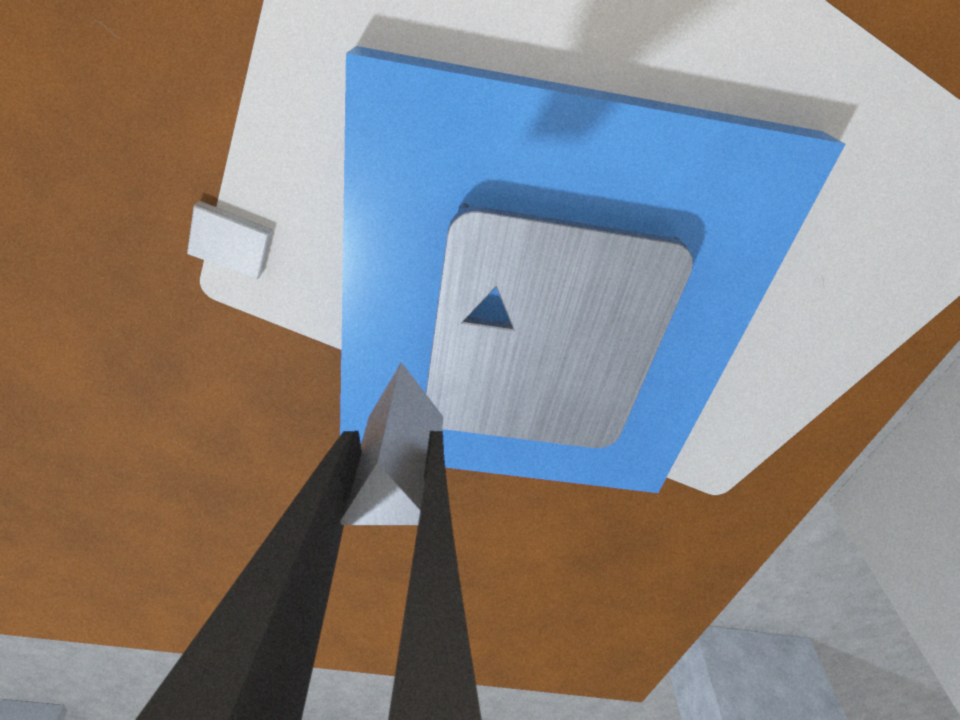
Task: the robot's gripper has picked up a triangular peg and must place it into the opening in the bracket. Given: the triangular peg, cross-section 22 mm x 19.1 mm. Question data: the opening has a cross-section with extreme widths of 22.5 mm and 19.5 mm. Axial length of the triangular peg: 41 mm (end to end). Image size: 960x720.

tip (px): (404, 399)
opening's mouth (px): (490, 313)
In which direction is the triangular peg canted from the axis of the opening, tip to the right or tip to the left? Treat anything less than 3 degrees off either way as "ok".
ok
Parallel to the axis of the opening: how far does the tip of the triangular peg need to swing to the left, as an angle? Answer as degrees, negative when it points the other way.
-0.1
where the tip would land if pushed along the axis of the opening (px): (429, 267)
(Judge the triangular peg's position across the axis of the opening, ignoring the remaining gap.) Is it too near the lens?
Yes
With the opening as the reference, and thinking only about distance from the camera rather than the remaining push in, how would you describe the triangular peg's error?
Closer to the camera than the target
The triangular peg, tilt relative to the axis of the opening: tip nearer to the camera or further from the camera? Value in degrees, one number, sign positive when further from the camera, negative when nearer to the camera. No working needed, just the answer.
4.9
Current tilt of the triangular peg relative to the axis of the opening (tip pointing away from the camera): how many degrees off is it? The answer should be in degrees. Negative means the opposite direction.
4.9
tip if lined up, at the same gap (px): (491, 453)
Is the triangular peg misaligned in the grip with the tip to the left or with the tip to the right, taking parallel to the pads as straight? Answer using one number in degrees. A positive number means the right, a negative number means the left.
0.0
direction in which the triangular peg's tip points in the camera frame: [0.00, -0.53, 0.85]
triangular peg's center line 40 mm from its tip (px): (383, 502)
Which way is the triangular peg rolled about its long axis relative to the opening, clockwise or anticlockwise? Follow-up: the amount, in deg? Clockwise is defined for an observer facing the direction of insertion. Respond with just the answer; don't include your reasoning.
anticlockwise, 9.3 degrees
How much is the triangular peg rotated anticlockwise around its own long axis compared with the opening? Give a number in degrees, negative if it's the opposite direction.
9.3
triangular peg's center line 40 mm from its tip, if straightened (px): (383, 512)
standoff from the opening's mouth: 82 mm
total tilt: 4.9 degrees
